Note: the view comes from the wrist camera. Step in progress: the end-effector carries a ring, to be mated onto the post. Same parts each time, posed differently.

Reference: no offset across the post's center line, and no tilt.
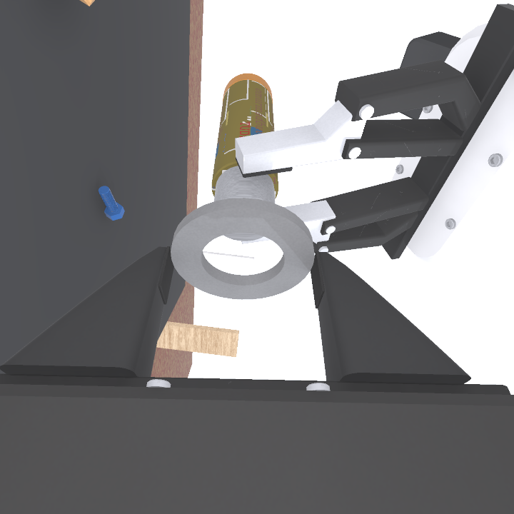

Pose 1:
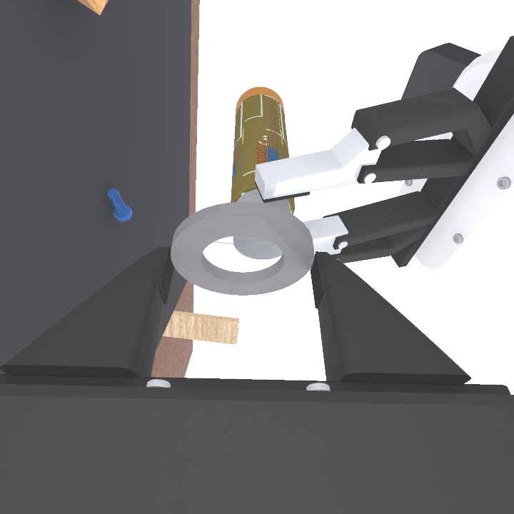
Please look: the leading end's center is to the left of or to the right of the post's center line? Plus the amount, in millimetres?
left, 7.6 mm
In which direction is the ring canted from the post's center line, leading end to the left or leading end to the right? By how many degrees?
0°
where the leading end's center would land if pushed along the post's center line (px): [243, 223]
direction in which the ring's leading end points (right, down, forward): [0.00, -0.82, 0.58]

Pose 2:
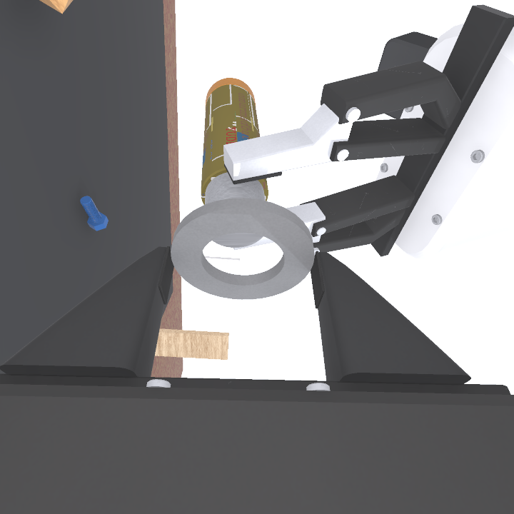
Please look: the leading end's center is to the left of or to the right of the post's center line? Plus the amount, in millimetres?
right, 2.0 mm
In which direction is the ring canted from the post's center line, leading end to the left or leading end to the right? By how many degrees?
right, 4°
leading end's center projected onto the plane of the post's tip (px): [241, 224]
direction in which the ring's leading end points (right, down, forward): [0.01, -0.77, 0.64]

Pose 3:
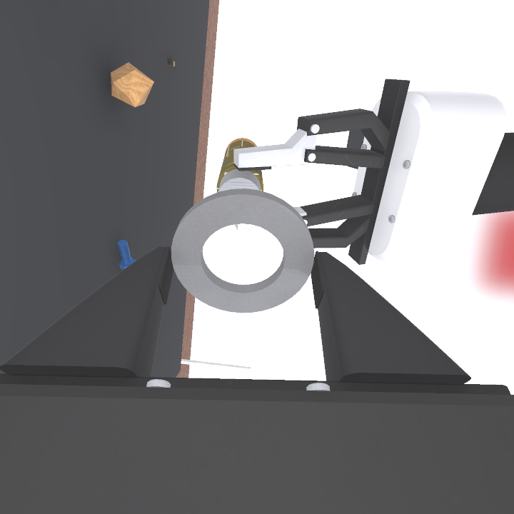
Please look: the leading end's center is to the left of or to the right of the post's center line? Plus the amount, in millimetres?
right, 2.8 mm
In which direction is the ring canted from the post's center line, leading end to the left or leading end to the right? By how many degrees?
0°
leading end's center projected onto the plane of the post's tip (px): [245, 188]
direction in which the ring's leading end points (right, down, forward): [0.00, -0.56, 0.83]

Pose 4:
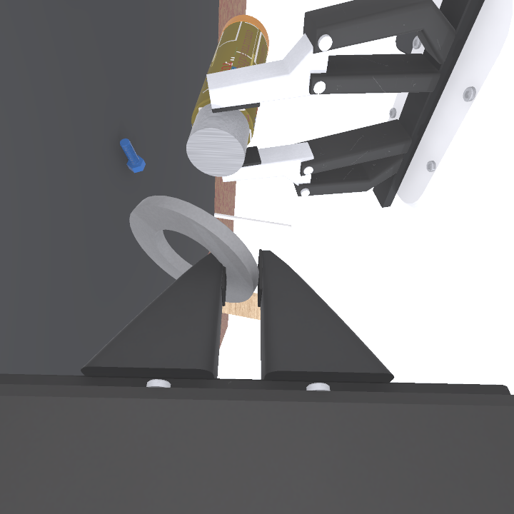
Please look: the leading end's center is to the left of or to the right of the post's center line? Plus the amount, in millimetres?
right, 2.4 mm
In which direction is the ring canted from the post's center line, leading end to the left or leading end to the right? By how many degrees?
right, 20°
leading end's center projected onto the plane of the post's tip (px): [219, 163]
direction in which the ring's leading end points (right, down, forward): [0.45, -0.74, 0.50]

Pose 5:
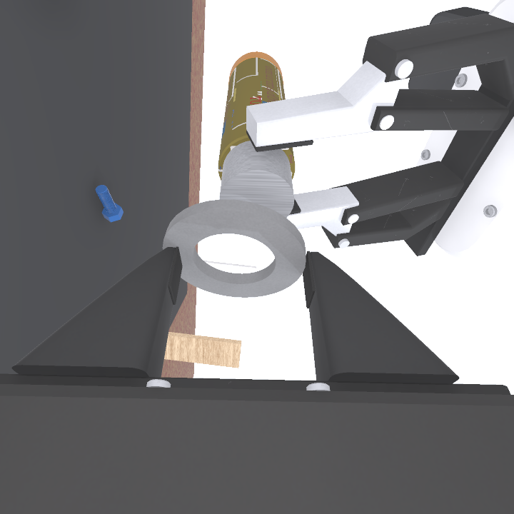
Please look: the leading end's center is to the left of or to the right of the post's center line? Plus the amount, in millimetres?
left, 6.7 mm
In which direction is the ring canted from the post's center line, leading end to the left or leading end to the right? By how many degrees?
right, 4°
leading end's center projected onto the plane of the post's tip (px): [236, 237]
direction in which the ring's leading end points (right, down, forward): [0.08, -0.79, 0.60]

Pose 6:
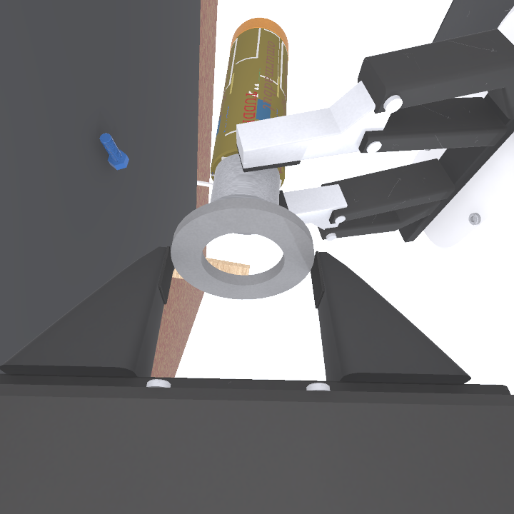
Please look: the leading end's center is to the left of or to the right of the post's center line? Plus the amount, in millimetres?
right, 1.0 mm
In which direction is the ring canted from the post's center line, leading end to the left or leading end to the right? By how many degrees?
left, 3°
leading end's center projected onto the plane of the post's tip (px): [245, 226]
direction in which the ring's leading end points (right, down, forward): [0.01, -0.77, 0.64]

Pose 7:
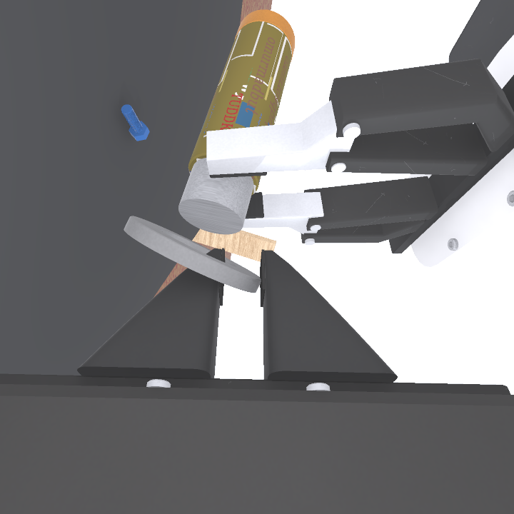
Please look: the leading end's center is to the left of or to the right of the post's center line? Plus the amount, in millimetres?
left, 0.7 mm
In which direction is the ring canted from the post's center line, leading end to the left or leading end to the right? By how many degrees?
right, 9°
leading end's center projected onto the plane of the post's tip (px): [209, 214]
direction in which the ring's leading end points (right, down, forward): [0.45, -0.90, -0.01]
